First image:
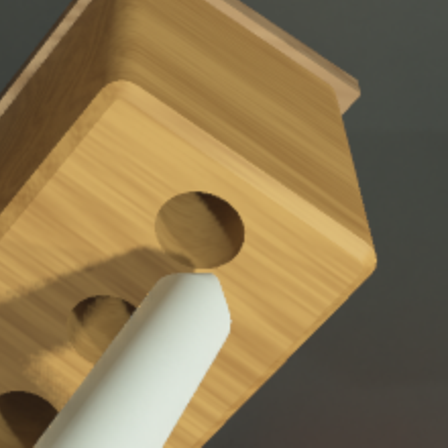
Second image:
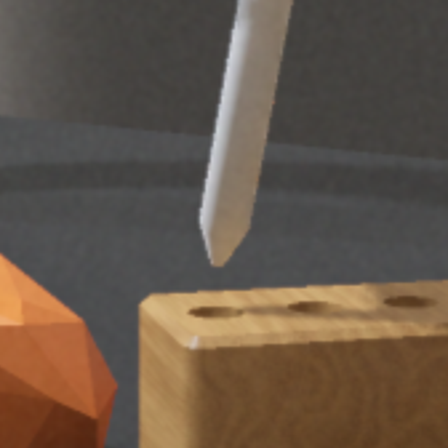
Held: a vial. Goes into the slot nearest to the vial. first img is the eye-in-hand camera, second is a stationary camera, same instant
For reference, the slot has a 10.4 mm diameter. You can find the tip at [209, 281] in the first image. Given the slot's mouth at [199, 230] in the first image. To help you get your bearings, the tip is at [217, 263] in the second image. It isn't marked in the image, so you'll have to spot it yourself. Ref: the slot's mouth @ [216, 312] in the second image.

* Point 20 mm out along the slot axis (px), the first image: [201, 330]
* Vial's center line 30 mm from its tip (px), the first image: [121, 414]
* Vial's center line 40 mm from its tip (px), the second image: [254, 58]
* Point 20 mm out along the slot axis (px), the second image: [217, 202]
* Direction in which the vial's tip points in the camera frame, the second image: [-0.18, 0.91, 0.37]
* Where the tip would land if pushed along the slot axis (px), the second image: [216, 310]
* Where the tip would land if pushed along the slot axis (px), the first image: [208, 241]
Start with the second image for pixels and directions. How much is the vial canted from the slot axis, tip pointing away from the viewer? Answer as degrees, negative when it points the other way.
15
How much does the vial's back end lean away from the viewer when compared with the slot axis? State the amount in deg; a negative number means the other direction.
-15
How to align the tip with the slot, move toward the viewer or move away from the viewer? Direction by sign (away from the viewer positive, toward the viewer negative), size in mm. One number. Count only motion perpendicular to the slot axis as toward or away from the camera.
-2
